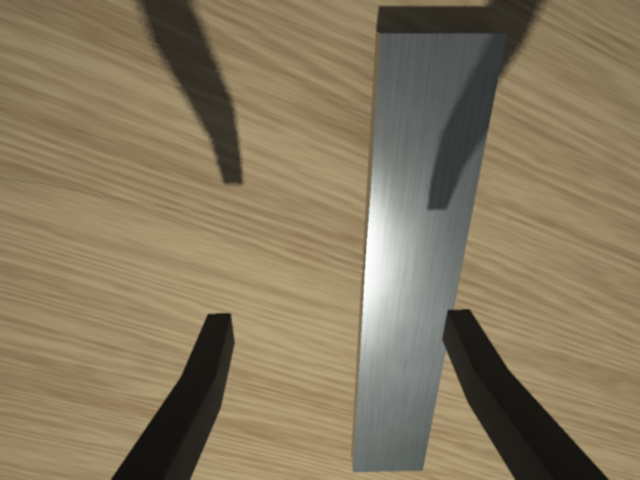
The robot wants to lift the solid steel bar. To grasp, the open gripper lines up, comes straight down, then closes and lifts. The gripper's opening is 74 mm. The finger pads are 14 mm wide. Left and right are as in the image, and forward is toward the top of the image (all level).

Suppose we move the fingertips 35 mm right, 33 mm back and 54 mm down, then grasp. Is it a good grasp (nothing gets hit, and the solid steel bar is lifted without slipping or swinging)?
Yes.

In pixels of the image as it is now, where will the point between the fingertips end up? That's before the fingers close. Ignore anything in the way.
(400, 306)
